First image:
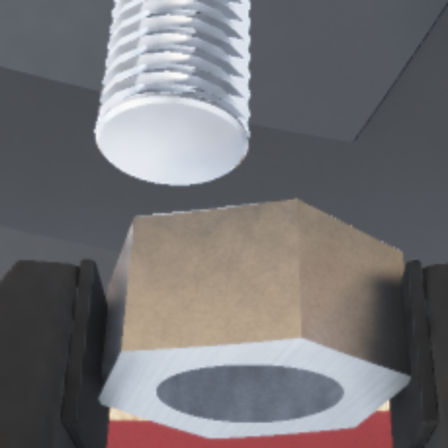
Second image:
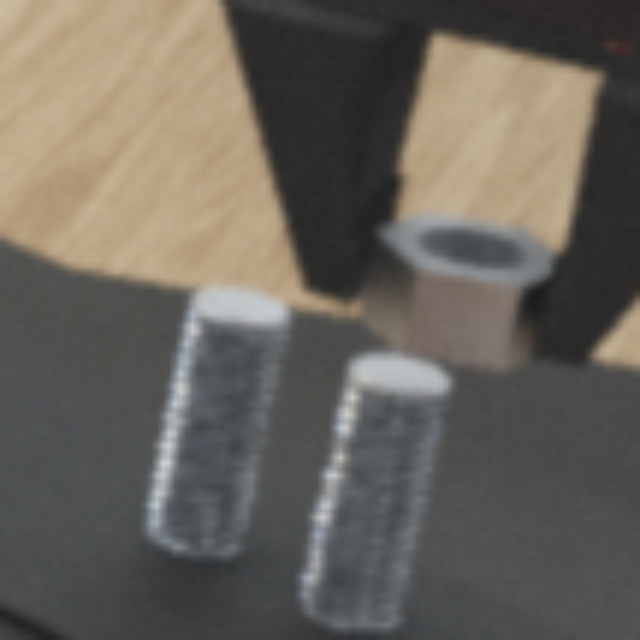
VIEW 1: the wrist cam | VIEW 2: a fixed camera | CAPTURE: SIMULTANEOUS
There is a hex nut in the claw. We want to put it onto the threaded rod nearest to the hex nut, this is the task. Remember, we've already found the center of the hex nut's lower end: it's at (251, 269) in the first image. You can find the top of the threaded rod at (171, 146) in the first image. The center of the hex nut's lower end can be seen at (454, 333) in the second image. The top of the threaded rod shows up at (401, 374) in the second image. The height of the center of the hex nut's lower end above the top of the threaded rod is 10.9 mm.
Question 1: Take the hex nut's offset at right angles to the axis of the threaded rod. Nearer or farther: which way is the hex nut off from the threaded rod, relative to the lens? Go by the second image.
Nearer
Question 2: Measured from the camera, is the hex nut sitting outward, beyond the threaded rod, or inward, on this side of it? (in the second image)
Inward
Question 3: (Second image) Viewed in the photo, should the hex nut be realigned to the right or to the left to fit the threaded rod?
Left
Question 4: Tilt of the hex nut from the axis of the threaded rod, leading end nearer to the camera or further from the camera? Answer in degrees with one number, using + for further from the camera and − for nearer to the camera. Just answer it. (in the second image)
1
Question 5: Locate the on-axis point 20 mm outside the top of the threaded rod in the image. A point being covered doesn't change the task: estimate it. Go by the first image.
(158, 324)
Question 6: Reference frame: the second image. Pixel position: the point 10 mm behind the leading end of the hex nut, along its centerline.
(468, 270)
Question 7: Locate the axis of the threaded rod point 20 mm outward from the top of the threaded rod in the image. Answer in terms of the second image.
(428, 251)
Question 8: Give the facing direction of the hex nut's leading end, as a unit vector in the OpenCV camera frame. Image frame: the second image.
[-0.09, 0.88, 0.47]
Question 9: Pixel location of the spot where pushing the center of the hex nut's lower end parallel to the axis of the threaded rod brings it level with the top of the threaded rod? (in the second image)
(439, 400)
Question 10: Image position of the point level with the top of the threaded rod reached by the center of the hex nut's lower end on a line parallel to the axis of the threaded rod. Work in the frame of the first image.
(251, 180)
